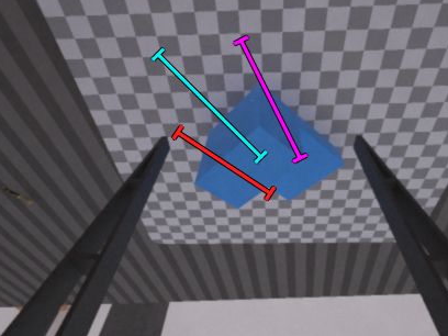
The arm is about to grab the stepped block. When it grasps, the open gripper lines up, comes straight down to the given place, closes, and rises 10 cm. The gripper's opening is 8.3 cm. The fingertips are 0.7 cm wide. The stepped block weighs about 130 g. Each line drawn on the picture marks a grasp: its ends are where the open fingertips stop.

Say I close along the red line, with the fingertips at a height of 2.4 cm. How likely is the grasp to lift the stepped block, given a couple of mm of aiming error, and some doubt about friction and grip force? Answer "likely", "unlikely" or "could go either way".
likely
